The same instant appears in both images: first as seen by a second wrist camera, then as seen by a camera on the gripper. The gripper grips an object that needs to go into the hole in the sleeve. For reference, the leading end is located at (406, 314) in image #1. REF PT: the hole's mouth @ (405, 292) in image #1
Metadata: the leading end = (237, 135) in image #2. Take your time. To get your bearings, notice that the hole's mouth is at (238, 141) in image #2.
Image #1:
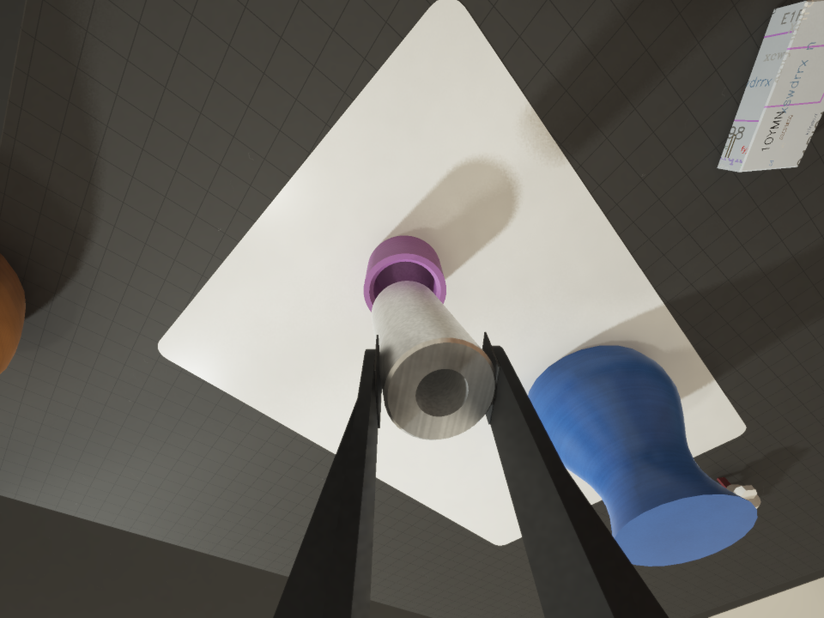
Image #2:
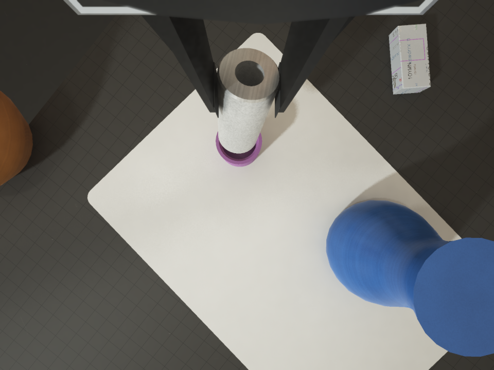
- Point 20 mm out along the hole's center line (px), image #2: (237, 135)
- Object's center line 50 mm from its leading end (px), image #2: (245, 94)
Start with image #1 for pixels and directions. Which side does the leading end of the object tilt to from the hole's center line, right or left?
Left
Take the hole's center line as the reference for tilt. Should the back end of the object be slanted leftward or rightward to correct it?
It should be slanted leftward.
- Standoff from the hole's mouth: 21.5 mm
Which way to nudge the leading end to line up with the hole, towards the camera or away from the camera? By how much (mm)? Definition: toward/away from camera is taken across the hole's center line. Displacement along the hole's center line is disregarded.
Away, 0.3 mm
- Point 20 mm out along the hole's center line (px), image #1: (406, 313)
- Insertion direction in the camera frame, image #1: [-0.03, -0.50, 0.86]
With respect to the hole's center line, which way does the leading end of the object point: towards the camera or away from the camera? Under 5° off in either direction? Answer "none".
Away
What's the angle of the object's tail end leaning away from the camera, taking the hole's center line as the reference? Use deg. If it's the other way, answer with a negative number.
-12.5
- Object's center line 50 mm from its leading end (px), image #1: (429, 366)
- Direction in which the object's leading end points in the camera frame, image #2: [-0.12, 0.22, 0.97]
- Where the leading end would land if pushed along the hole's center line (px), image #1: (405, 292)
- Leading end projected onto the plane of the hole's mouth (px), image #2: (238, 140)
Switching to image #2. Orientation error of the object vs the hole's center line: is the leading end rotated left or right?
Left
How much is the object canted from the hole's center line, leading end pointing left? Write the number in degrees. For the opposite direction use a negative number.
7.2
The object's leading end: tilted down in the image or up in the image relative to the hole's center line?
Down
